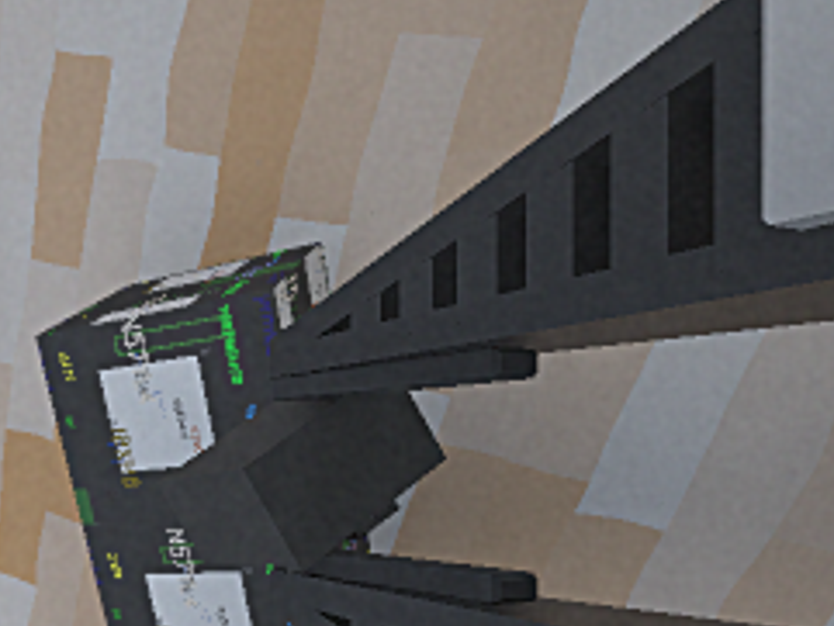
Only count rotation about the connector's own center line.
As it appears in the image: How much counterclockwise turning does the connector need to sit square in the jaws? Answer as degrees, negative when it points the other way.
-30
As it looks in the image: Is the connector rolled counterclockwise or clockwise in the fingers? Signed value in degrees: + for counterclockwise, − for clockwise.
30
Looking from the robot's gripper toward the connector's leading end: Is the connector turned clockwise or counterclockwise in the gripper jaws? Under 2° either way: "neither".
counterclockwise
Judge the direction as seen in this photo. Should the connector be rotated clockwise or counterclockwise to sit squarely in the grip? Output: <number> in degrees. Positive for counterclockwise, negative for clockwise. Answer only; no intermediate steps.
-30
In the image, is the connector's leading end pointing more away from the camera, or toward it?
away
